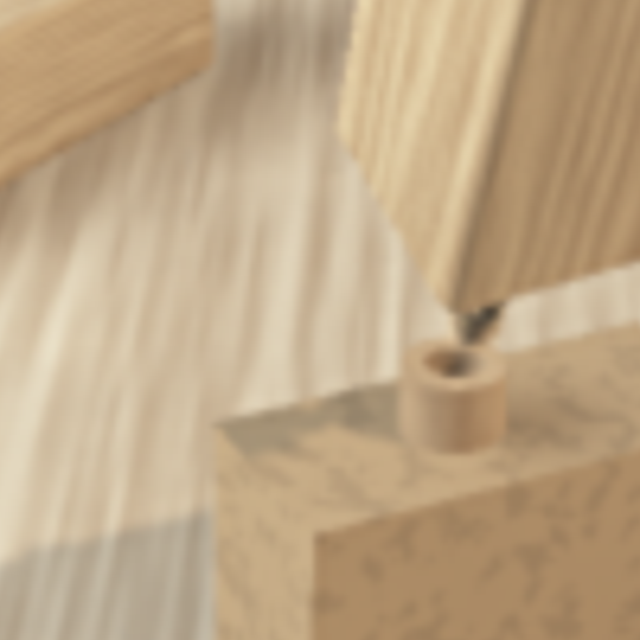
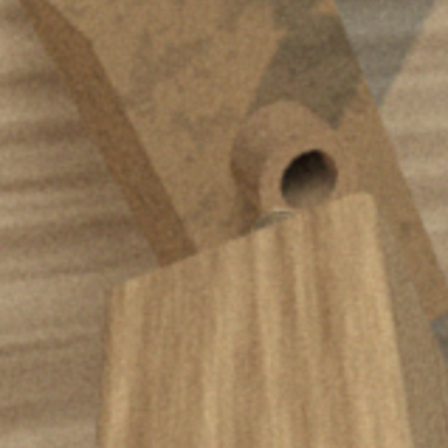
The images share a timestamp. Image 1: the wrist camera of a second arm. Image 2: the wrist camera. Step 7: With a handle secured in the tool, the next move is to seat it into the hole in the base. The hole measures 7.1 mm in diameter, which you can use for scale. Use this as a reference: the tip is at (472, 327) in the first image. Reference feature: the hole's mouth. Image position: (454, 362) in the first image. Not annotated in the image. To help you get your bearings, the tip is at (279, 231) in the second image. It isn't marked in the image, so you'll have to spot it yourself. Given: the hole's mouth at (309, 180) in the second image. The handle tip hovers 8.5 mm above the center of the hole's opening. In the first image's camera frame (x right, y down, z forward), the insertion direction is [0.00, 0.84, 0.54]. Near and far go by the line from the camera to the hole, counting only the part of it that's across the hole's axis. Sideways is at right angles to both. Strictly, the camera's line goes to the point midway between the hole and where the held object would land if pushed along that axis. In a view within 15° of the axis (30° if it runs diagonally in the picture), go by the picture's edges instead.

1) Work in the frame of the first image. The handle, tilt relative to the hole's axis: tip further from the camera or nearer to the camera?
Further
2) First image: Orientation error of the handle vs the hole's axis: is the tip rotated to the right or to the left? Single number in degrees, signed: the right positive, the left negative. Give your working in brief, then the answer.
Tip at (472, 327)
30 mm back along its center line: (520, 138)
If it were straight, that would be at (485, 70)
The difference has a component of 37.5 px to the right
At about 9.94 px/mm, that's 37.5 / 9.94 = 3.8 mm
Its tail end leans asin(3.8 / 30) = 7° that way, so its tip points to the left
Answer: -7
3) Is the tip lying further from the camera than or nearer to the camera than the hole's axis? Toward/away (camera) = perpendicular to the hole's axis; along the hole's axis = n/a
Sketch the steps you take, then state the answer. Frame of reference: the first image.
The first image: tip at (472, 327), hole at (454, 362)
The second image: tip at (279, 231), hole at (309, 180)
Let g be the gap along the axis, d the offset away from the first image's camera, and s the offset to the right in the first image
s ≈ 1.9 mm
In the first image it looks 3.8 mm out along the axis: 0.87 g + 0.49 d = 3.8
In the second image it looks 6.0 mm across the axis (down is positive): -0.63 d + 0.78 s = 6.0
Solving: g = 8.4 mm, d = -7.2 mm
Answer: Nearer
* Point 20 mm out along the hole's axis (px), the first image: (461, 201)
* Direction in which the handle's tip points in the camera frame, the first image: [-0.09, 0.57, 0.82]
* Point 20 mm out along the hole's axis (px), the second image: (392, 252)
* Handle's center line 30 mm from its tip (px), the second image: (289, 393)
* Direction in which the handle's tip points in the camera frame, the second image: [0.03, -0.67, 0.74]
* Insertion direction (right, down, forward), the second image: [-0.35, -0.56, 0.75]
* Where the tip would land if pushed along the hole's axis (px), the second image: (247, 201)
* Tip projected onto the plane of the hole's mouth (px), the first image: (469, 395)
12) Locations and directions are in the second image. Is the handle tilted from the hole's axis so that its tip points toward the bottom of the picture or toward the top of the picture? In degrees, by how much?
Up, 20 degrees
